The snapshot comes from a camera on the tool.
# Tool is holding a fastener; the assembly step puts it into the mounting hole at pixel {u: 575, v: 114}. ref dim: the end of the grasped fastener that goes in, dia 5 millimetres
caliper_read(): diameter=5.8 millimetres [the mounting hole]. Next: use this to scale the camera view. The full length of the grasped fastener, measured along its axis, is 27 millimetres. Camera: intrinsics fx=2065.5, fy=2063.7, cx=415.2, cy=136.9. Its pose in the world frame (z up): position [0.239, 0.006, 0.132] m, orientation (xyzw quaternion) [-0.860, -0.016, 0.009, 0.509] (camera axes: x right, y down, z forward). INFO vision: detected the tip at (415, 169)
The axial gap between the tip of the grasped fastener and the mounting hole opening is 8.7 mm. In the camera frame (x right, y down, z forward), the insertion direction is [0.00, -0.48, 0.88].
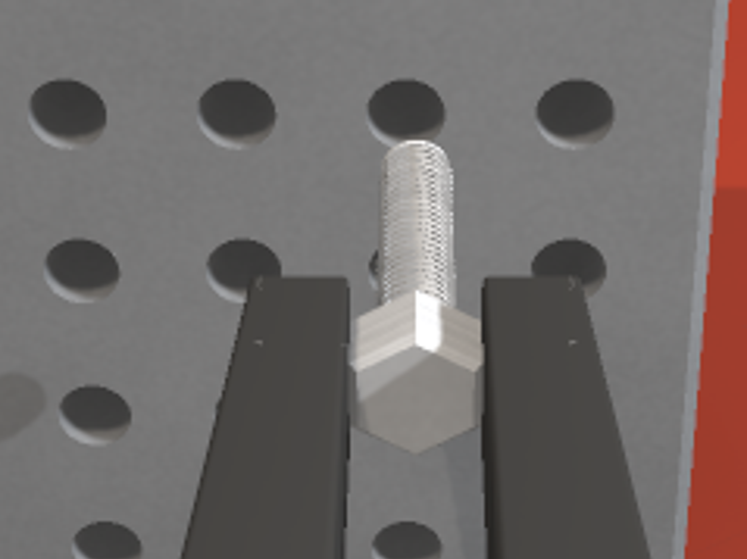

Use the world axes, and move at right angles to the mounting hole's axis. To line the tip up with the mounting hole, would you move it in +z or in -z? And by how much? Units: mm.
0 mm
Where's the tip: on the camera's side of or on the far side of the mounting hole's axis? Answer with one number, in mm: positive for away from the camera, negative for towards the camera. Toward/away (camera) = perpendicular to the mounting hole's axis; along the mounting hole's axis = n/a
-1
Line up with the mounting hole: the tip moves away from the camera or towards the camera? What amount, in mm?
1 mm away
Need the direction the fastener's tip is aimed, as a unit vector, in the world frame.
[-0.04, 1.00, 0.00]
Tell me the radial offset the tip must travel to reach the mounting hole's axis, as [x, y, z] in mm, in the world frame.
[11.7, 0.4, -0.3]
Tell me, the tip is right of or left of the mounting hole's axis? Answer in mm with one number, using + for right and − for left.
-12
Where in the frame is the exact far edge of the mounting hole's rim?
(576, 149)
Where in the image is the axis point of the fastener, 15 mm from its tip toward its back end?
(415, 286)
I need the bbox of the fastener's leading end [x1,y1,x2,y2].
[381, 139, 450, 198]
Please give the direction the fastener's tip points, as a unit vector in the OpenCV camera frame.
[0.00, -0.48, 0.88]
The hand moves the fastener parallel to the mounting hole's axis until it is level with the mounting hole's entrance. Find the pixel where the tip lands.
(415, 110)
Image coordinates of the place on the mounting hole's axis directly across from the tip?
(583, 173)
